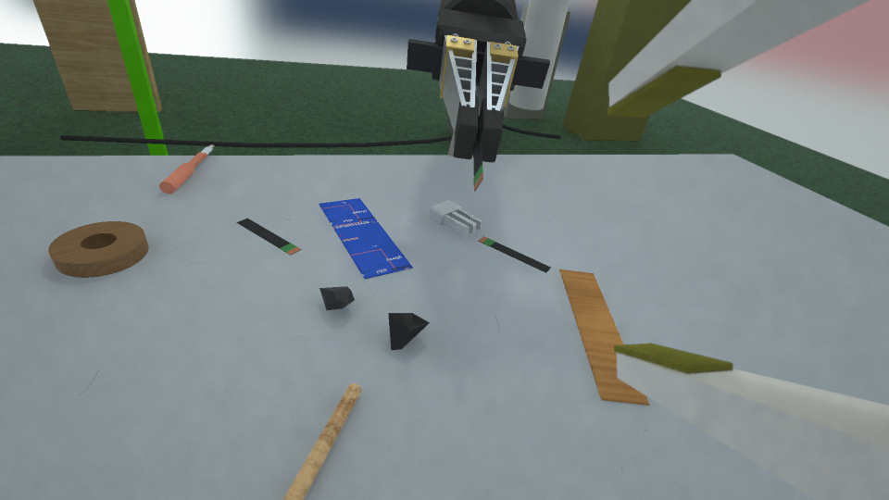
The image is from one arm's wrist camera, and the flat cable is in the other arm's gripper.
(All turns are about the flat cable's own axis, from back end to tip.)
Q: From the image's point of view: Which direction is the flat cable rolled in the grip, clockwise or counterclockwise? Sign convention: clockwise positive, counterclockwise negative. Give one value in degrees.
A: 15.6
